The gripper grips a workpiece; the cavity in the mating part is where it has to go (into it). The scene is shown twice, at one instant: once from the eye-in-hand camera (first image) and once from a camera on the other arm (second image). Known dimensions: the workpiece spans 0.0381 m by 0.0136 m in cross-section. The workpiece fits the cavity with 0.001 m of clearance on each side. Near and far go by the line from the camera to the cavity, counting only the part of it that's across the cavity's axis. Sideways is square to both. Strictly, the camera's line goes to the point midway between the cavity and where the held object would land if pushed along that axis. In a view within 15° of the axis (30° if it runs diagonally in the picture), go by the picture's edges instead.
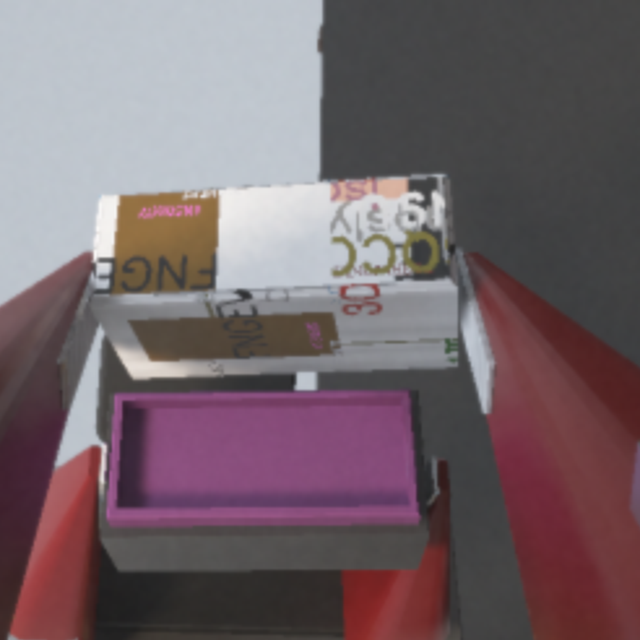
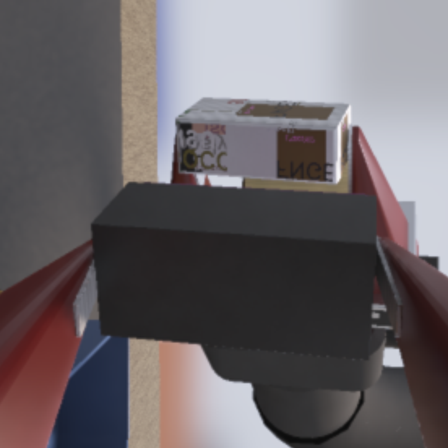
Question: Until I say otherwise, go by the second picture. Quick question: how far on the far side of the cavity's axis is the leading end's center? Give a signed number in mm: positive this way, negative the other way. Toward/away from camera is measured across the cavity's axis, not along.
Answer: -3.8

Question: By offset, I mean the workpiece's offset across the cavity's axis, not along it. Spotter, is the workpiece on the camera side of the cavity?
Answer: Yes

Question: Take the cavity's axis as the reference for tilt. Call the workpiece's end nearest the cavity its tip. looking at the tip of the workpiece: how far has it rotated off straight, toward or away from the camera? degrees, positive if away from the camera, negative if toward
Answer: +3°

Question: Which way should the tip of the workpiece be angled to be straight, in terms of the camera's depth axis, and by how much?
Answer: Toward the camera, 3°

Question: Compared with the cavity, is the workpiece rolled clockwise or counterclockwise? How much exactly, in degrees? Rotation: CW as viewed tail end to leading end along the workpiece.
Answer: Clockwise, 1°

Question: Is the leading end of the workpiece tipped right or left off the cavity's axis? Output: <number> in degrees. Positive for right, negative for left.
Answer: -6

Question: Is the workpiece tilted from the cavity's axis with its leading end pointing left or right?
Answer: Left
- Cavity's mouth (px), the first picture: [262, 451]
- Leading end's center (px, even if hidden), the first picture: [293, 322]
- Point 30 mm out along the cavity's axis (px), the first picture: [254, 368]
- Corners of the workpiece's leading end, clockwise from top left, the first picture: [148, 283], [444, 270], [451, 363], [140, 374]
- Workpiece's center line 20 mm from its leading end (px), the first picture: [270, 242]
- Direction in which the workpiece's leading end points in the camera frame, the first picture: [0.15, 0.53, 0.83]
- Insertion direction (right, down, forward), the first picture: [0.04, 0.53, 0.84]
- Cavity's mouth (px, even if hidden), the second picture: [253, 230]
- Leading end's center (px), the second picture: [253, 151]
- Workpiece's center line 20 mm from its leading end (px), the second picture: [274, 127]
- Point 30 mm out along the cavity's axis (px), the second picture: [273, 176]
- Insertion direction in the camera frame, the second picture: [-0.17, 0.35, -0.92]
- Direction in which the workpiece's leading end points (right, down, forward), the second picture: [-0.28, 0.35, -0.90]
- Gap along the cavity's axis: 29.5 mm
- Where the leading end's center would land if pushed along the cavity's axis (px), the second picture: [229, 200]
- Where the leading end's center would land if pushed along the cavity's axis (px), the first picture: [294, 409]

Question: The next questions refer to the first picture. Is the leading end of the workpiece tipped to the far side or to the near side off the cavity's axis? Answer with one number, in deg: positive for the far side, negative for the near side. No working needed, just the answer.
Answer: -1
